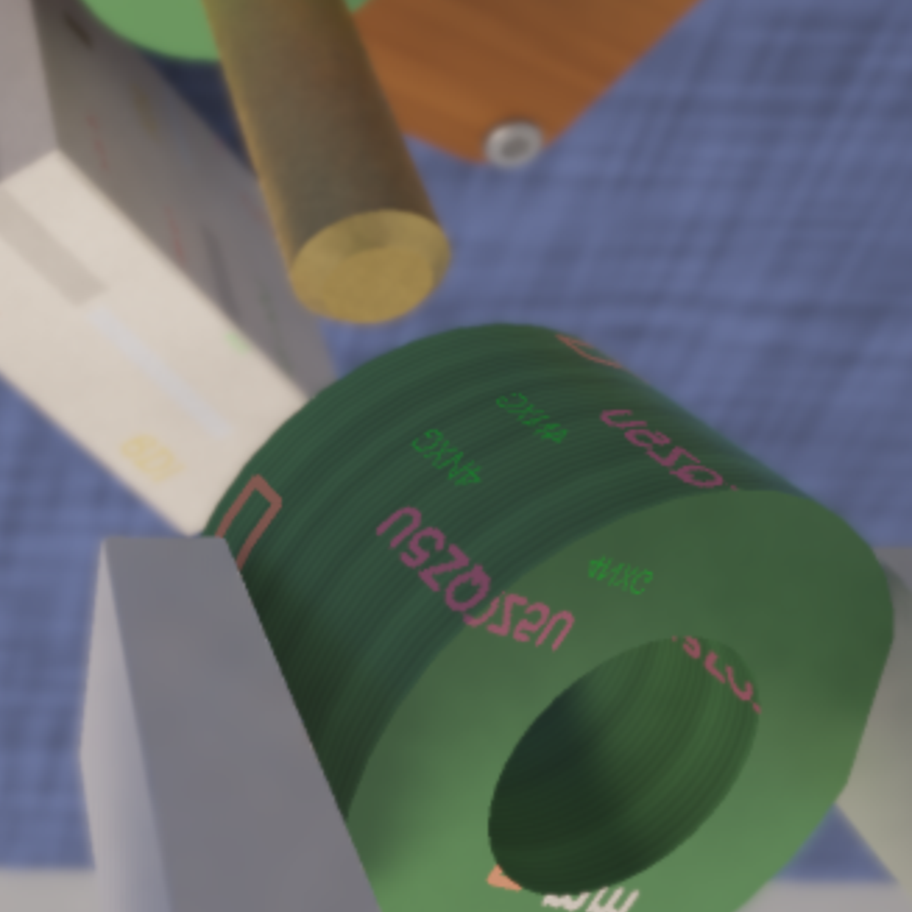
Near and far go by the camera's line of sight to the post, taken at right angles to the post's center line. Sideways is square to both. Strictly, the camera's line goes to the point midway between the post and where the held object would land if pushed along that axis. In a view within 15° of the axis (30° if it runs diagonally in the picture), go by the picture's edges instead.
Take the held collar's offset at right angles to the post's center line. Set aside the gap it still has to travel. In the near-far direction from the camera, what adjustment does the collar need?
Move it farther from the camera.
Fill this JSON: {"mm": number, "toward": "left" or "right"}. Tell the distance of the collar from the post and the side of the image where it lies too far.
{"mm": 3.4, "toward": "left"}
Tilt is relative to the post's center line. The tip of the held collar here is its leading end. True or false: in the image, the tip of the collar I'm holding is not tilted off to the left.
False
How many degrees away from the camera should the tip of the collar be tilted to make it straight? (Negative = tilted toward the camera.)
-8°
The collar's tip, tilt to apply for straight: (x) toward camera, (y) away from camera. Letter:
x
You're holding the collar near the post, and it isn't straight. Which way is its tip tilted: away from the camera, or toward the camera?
away
